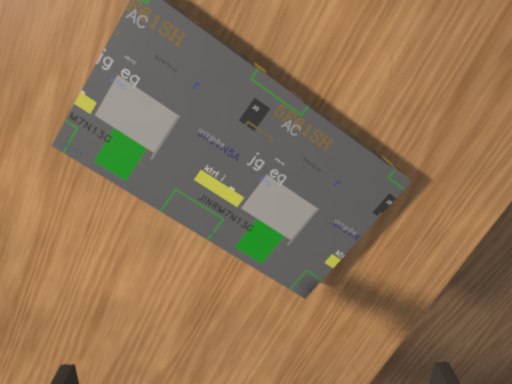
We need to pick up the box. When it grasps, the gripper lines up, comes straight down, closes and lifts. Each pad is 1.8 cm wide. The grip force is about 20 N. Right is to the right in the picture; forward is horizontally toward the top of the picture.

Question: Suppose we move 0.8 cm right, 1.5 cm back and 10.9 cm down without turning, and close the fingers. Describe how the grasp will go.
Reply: It slips out as the fingers close.

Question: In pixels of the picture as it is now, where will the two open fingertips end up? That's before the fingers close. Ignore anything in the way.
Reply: (172, 250) and (366, 249)

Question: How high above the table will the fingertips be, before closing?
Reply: 1.5 cm

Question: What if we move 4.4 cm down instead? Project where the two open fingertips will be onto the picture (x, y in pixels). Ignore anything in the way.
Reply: (121, 298) and (388, 296)

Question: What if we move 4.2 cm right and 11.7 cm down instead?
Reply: (232, 220) and (425, 219)
